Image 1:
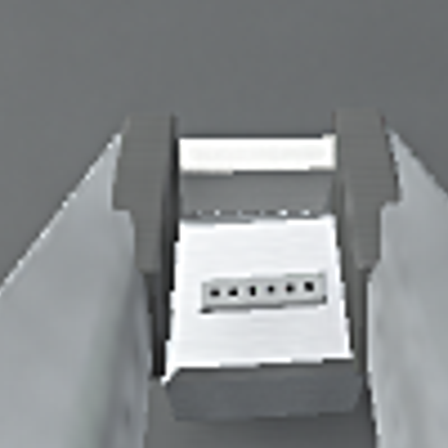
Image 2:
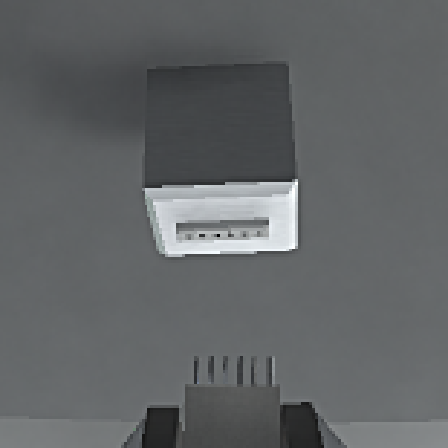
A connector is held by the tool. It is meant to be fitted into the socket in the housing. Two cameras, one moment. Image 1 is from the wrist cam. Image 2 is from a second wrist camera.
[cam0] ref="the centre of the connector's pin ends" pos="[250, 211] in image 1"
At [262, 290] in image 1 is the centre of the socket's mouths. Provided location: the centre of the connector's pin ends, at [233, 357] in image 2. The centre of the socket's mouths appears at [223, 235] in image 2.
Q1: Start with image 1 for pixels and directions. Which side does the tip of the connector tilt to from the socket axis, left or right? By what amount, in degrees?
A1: left, 2°
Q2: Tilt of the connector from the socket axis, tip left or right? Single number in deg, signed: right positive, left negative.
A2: -2
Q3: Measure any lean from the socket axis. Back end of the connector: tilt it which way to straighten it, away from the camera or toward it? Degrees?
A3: Away from the camera, 5°
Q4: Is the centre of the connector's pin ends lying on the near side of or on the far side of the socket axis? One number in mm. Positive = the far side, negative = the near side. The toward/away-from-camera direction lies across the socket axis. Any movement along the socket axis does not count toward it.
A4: 3.2
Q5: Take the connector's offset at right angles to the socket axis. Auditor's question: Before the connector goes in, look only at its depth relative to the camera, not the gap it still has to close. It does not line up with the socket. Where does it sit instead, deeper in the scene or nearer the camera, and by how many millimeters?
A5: Deeper in the scene, 3.2 mm
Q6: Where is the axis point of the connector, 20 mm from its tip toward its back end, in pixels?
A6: [256, 163]
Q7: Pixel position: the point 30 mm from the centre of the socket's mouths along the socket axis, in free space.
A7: [264, 216]
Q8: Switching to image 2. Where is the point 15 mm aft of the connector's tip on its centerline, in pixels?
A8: [231, 436]
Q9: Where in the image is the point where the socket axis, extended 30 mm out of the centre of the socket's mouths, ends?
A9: [224, 389]
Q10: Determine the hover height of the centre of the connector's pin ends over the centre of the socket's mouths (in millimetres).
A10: 22.9 mm
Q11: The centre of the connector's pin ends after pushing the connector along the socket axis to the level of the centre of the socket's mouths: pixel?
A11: [231, 244]
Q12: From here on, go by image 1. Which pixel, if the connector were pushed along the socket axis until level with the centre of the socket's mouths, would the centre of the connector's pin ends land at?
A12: [250, 267]
